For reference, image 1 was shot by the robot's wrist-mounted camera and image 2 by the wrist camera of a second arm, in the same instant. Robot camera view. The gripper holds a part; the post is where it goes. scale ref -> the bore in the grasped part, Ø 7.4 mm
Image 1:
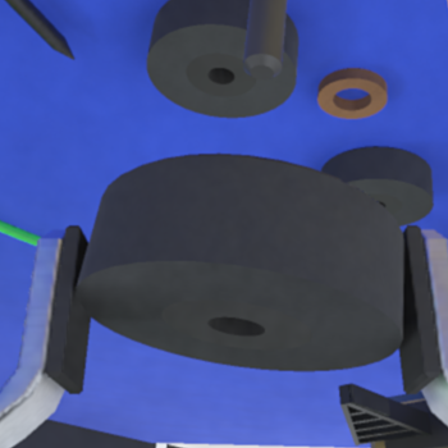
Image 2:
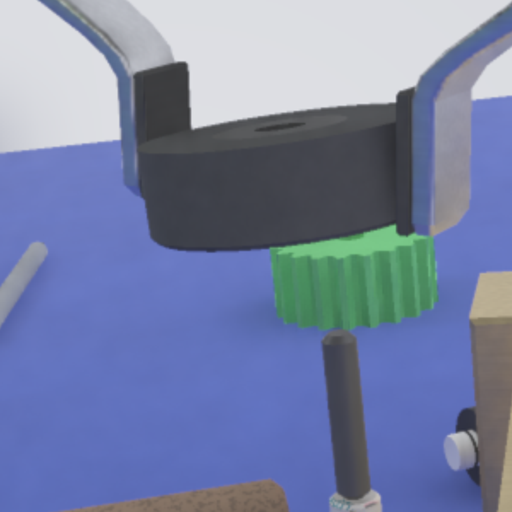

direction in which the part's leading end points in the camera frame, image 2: [0.15, 0.96, 0.24]
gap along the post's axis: 19.9 mm
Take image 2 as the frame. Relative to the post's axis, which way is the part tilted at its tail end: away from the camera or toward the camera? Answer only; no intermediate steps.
away
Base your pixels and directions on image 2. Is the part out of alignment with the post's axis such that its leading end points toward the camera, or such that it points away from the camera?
toward
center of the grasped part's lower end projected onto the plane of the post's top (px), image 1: (261, 110)
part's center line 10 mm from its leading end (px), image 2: (282, 151)
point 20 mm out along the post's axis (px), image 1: (249, 202)
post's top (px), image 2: (338, 332)
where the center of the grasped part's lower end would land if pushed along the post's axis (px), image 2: (305, 352)
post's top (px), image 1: (261, 72)
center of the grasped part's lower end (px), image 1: (250, 231)
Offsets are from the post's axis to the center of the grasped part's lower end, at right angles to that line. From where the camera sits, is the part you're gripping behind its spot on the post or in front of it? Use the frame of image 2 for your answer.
In front
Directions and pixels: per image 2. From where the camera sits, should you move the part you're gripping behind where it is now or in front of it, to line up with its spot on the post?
Behind
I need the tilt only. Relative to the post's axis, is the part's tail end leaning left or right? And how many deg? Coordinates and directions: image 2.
left, 1 degree
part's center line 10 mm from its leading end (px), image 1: (240, 301)
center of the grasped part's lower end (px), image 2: (291, 220)
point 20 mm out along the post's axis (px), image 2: (325, 204)
